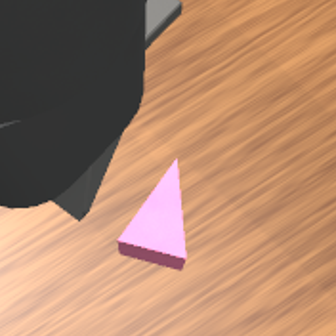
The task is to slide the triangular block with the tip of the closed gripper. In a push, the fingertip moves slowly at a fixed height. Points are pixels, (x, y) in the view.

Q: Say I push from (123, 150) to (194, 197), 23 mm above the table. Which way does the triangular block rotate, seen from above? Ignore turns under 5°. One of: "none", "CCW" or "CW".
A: CW

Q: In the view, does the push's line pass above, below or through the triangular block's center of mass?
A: Above it

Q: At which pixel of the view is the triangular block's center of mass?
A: (159, 226)

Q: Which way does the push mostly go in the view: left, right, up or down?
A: right
